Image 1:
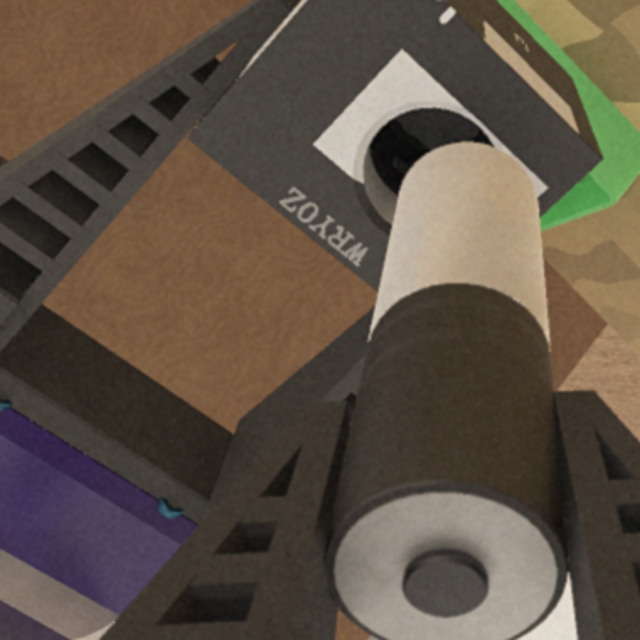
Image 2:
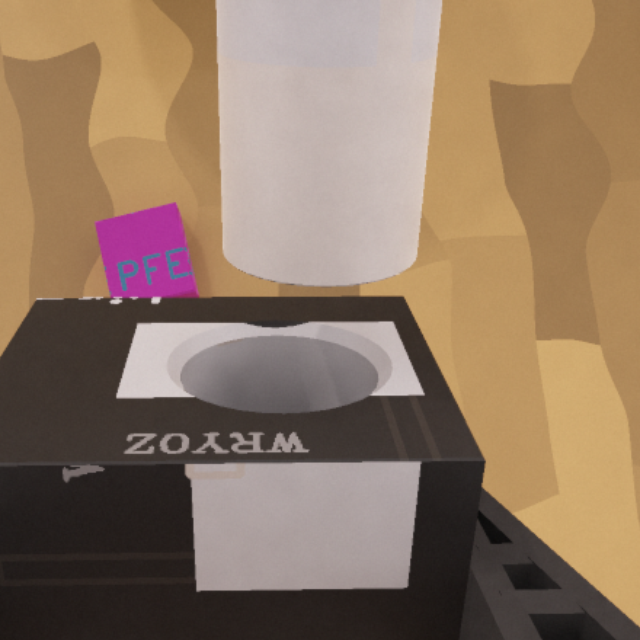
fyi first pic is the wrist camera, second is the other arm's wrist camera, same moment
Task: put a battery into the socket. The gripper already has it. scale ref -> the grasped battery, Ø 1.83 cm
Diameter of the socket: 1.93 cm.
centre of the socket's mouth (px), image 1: (431, 177)
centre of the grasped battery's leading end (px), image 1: (468, 207)
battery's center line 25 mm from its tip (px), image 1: (462, 304)
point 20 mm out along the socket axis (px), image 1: (428, 237)
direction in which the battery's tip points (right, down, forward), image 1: [-0.01, -0.53, 0.85]
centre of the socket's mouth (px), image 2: (279, 361)
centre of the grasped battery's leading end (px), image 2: (319, 253)
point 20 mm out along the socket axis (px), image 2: (281, 147)
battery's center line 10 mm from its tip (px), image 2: (323, 144)
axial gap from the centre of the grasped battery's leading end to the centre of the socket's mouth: 1.0 cm
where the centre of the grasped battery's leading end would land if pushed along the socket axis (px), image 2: (316, 348)
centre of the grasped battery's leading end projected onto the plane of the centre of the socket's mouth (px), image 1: (467, 180)
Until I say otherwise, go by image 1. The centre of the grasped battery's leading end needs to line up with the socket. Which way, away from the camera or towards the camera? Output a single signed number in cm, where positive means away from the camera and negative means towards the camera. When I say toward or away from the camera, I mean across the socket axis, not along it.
0.0
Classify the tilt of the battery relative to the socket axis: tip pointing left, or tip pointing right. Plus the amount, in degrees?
2° right
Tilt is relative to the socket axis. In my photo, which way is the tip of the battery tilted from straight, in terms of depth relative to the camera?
Toward the camera
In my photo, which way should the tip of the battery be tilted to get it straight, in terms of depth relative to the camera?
Away from the camera
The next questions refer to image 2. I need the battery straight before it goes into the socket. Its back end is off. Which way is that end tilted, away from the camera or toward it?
Toward the camera.
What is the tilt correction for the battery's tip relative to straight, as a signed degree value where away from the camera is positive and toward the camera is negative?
-3°
